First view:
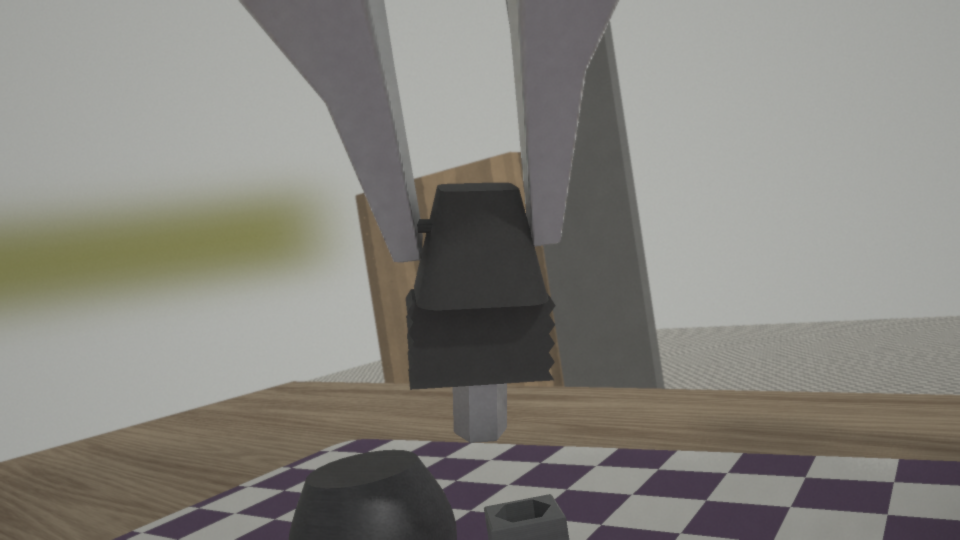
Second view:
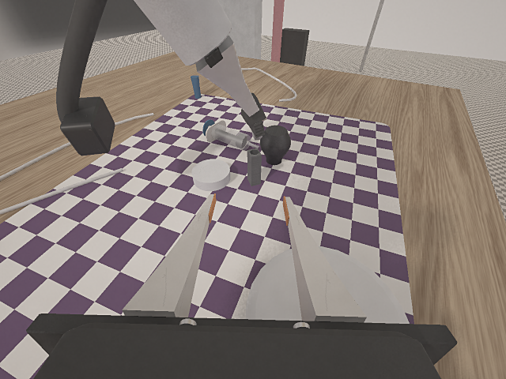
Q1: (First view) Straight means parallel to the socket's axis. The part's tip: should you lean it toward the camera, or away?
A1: toward
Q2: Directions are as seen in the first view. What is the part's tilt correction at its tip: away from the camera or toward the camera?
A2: The tip needs 13° toward the camera.
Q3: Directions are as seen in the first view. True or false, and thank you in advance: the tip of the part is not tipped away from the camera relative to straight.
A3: False
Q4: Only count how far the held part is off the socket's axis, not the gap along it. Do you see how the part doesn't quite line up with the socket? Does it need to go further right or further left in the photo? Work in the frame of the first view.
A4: It needs to go further right.
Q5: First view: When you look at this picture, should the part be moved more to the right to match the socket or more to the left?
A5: right
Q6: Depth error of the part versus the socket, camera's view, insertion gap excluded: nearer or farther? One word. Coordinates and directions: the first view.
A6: farther
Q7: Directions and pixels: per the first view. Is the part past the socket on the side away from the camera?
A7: Yes
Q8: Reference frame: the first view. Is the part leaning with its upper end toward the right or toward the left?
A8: Its upper end is leaning toward the right.
